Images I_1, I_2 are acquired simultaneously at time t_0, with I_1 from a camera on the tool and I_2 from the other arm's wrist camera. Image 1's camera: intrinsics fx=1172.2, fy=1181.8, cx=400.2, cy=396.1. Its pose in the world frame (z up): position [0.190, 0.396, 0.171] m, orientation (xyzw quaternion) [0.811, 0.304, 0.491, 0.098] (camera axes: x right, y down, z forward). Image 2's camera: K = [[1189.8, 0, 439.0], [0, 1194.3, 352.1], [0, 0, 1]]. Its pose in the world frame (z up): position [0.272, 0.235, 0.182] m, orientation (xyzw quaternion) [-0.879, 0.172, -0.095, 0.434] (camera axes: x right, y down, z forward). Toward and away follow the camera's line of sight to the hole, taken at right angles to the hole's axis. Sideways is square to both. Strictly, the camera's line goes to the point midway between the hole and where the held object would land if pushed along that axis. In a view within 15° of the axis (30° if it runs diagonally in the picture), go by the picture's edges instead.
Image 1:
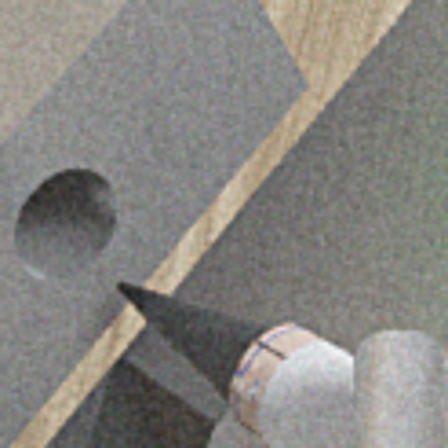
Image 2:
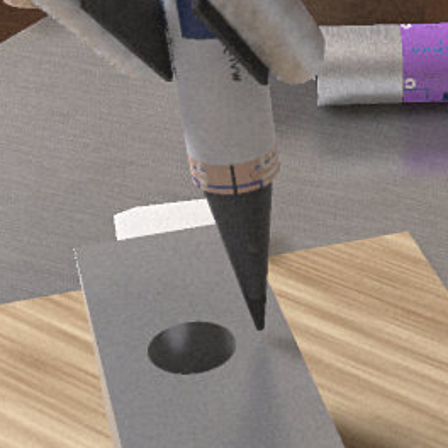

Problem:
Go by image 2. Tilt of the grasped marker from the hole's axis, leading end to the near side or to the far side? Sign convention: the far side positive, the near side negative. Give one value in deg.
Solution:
-1
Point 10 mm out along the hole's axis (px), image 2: (186, 301)
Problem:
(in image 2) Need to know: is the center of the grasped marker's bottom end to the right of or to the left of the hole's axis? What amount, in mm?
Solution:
Right, 12.4 mm
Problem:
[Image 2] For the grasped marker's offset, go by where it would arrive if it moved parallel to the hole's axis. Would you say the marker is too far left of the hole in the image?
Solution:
No
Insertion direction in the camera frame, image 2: [-0.02, 0.80, 0.61]
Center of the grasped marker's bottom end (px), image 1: (120, 285)
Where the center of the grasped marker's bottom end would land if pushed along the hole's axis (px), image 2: (261, 336)
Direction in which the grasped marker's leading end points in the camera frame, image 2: [0.04, 0.80, 0.60]
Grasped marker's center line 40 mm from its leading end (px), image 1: (319, 406)
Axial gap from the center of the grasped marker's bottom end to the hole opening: 1.9 mm
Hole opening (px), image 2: (192, 347)
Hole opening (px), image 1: (67, 225)
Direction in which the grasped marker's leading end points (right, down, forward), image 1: [-0.74, -0.41, 0.54]
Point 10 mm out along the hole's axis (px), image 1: (114, 255)
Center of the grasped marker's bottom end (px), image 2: (260, 328)
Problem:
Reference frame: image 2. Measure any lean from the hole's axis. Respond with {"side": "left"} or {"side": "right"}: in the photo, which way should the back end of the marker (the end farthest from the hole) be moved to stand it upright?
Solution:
{"side": "right"}
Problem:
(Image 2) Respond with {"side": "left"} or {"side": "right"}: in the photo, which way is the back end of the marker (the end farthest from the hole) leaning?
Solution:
{"side": "left"}
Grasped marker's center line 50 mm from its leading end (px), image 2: (219, 68)
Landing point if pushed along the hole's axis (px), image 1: (111, 280)
